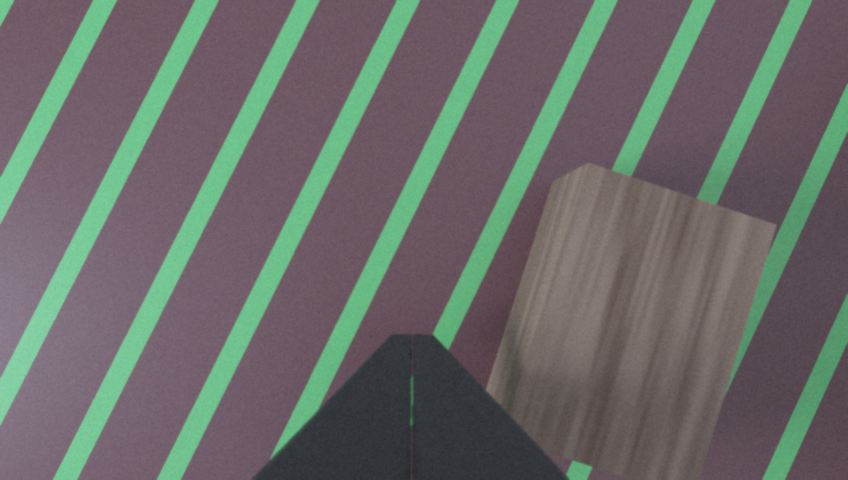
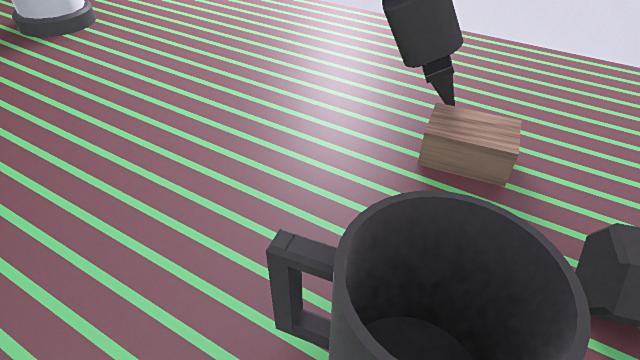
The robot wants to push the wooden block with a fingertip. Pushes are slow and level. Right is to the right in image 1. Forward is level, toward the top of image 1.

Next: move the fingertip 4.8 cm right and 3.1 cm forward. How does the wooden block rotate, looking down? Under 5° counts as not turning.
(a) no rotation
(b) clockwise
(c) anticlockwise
b

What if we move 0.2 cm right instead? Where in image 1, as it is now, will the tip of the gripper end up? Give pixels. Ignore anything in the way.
[421, 341]
